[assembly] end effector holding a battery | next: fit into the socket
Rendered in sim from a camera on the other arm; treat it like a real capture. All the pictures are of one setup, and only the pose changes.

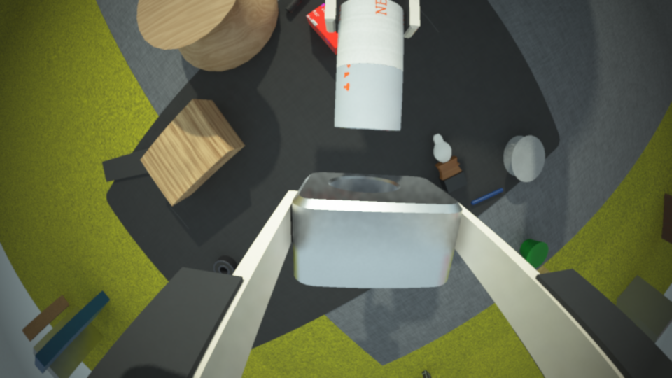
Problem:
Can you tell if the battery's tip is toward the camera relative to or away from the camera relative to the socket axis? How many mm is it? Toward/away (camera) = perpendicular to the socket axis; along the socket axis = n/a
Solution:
Toward, 0.5 mm
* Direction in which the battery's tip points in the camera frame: [-0.04, 0.97, 0.24]

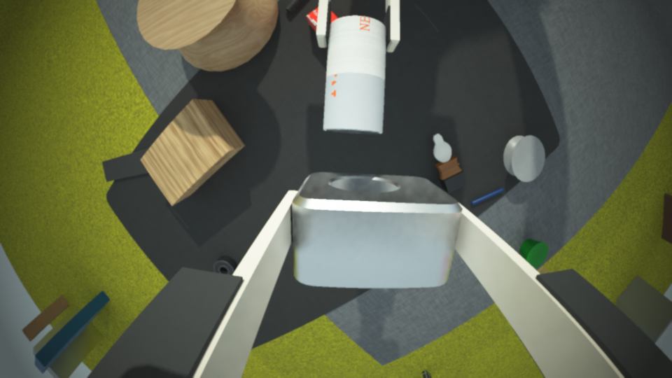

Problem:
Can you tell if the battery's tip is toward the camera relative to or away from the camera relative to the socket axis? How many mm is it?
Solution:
Away, 11.6 mm
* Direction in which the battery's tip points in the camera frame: [-0.05, 0.99, 0.16]

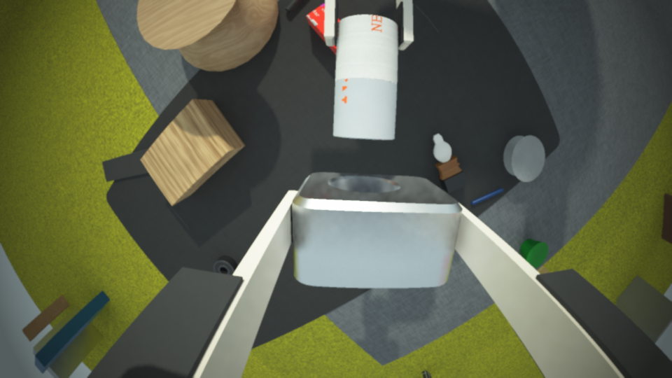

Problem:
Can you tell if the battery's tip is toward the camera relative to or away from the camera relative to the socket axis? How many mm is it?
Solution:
Away, 7.7 mm
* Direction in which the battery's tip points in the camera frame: [-0.04, 0.97, 0.24]

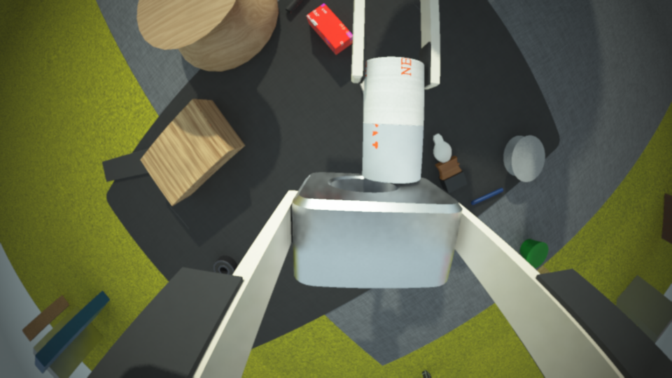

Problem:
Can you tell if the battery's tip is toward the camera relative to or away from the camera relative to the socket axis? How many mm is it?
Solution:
Away, 10.3 mm
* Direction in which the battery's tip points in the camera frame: [-0.01, 0.97, 0.25]

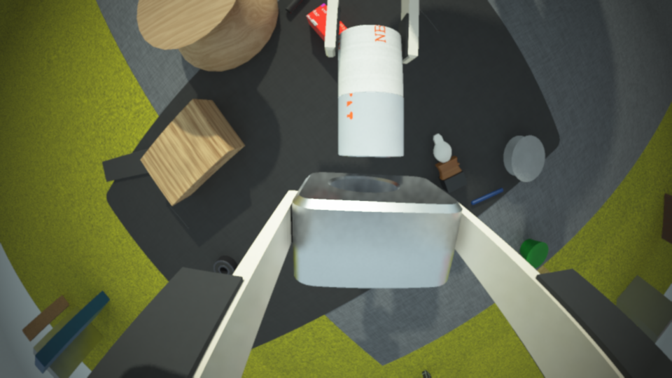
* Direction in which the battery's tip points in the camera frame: [0.00, 0.99, 0.16]

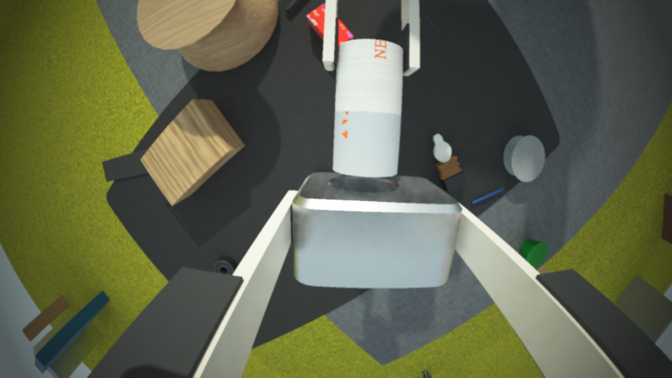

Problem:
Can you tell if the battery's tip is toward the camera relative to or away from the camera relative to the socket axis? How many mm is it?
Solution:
0.0 mm
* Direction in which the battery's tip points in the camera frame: [-0.04, 0.97, 0.24]

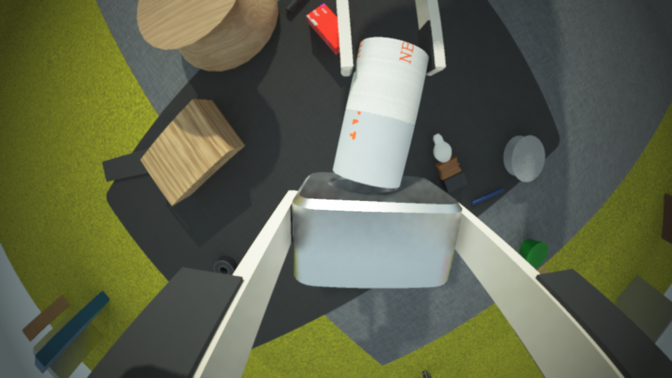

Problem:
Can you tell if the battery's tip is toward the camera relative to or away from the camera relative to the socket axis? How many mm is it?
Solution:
Toward, 7.3 mm
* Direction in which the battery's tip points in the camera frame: [-0.21, 0.95, 0.24]

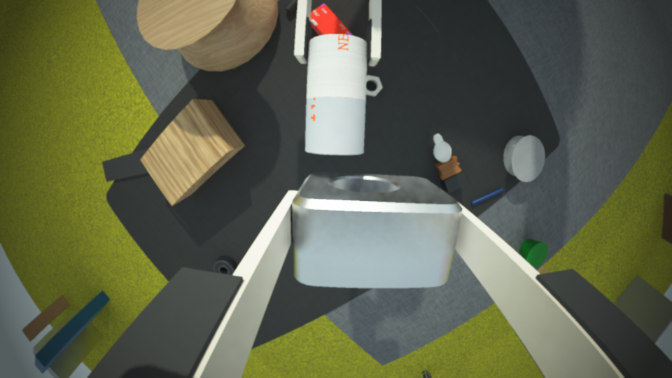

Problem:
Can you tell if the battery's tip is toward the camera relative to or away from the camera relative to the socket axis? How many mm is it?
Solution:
Away, 12.2 mm
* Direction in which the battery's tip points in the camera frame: [-0.03, 0.97, 0.23]
